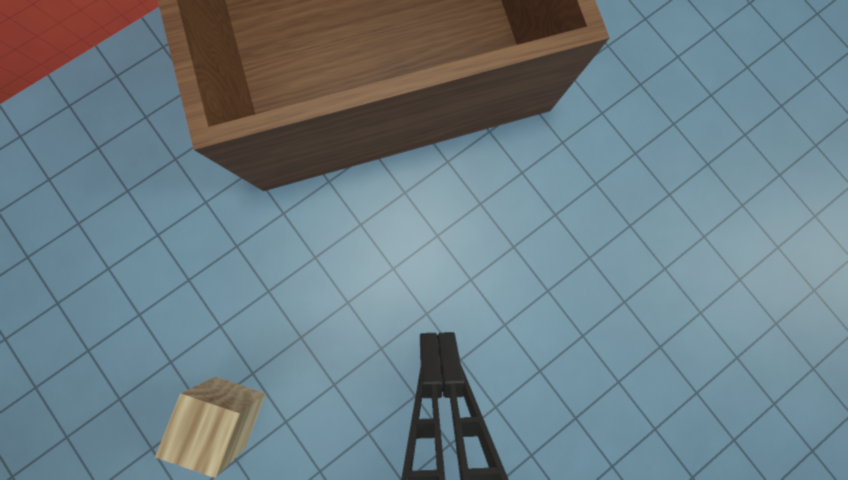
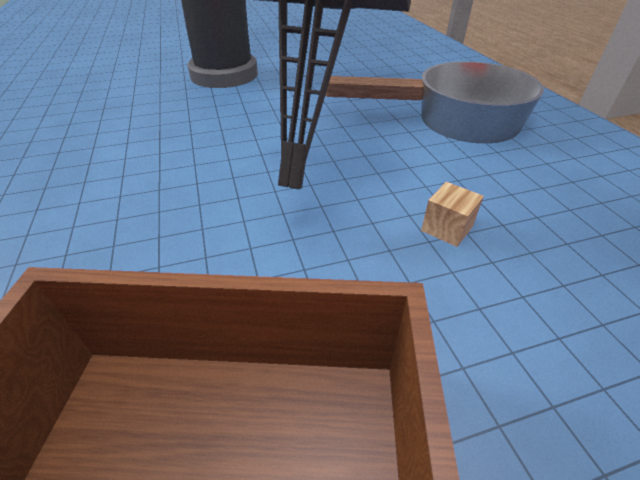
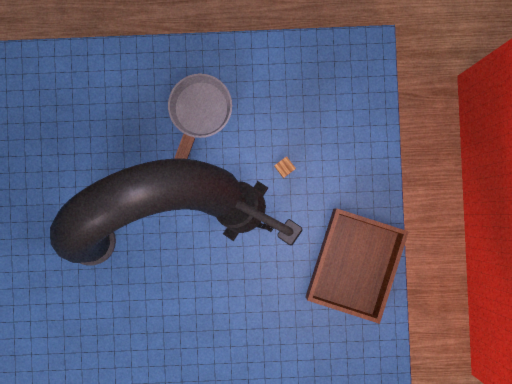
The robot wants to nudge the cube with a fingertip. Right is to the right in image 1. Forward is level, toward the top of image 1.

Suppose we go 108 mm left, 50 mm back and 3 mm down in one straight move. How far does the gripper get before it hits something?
All the way
